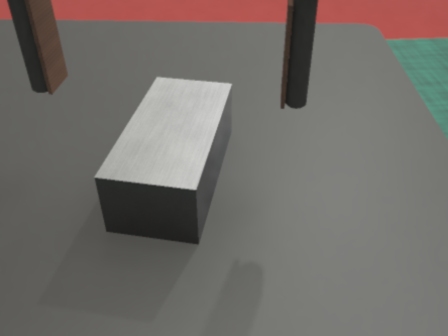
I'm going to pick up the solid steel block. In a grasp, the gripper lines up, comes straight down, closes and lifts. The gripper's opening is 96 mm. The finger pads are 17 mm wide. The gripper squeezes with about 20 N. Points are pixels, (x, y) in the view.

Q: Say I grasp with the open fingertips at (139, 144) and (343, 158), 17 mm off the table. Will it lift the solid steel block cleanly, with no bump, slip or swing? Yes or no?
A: No
